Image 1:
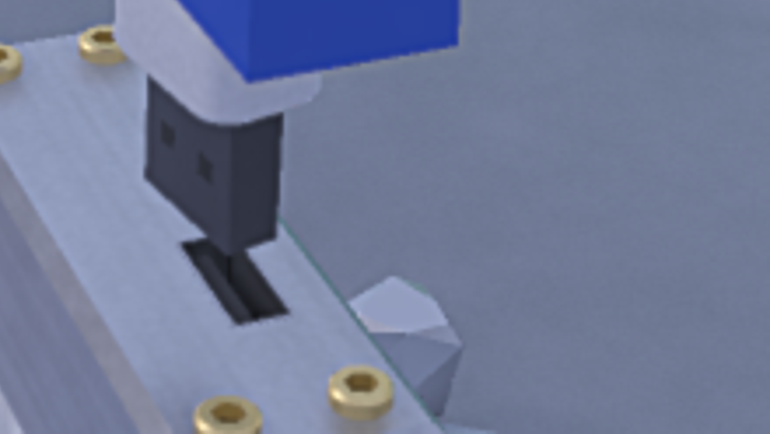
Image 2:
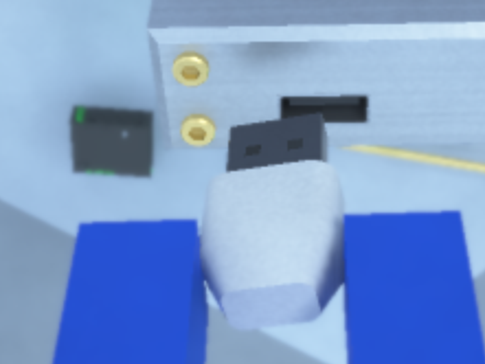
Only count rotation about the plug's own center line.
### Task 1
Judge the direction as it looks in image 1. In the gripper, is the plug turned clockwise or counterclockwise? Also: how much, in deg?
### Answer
Counterclockwise, 10°
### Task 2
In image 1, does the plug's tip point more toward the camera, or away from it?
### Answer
Away
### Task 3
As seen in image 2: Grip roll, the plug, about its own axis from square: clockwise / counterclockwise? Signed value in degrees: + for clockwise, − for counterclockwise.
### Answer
-10
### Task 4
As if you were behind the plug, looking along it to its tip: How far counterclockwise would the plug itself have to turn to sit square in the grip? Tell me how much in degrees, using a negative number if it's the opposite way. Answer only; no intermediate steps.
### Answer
-10
